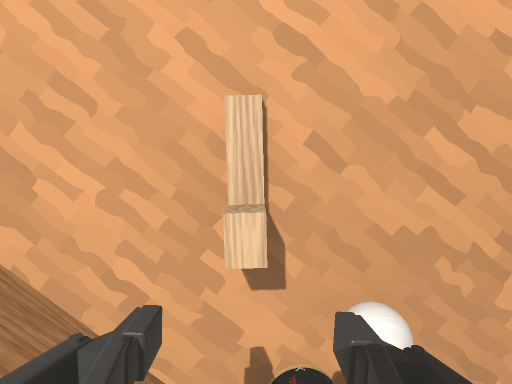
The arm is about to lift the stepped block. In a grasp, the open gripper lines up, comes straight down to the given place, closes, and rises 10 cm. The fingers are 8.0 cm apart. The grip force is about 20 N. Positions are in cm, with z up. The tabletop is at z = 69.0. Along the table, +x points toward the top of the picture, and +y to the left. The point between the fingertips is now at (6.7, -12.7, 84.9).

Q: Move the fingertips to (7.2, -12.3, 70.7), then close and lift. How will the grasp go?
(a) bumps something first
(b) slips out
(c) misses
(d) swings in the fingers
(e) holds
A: e

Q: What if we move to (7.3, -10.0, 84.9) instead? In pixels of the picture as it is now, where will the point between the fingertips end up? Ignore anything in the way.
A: (188, 315)
